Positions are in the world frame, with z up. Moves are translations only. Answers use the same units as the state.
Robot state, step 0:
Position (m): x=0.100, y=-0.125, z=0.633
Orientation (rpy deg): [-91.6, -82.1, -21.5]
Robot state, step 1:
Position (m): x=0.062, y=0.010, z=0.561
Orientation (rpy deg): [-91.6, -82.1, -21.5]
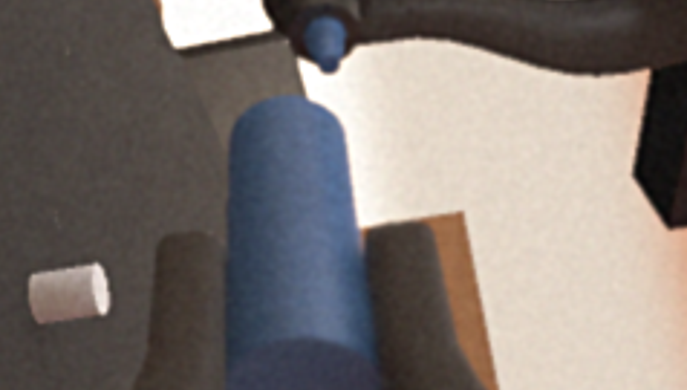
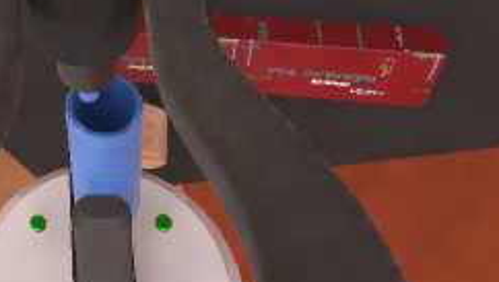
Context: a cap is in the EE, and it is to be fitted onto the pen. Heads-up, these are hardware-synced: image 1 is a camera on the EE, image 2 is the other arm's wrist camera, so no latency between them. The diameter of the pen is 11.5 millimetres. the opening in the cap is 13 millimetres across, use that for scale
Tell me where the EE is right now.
x=0.062, y=0.010, z=0.561
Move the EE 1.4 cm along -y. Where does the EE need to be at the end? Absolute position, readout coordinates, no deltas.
x=0.062, y=-0.004, z=0.561
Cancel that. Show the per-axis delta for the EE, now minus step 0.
x=-0.038, y=0.135, z=-0.072
